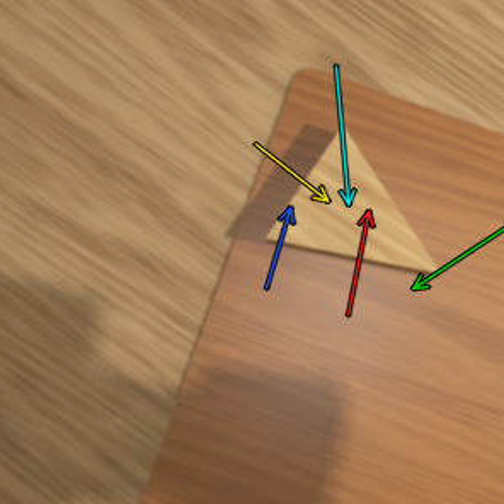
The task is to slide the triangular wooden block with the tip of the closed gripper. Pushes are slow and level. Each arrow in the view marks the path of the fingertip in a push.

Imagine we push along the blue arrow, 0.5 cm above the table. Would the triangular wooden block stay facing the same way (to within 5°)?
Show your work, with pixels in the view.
The push goes from (266, 288) to (290, 208).
In the view, it goes mostly up.
The center of mass is at (349, 215).
The push's line passes left of the center of mass.
Pushing up, left of the center of mass, turns it clockwise.
Answer: No.
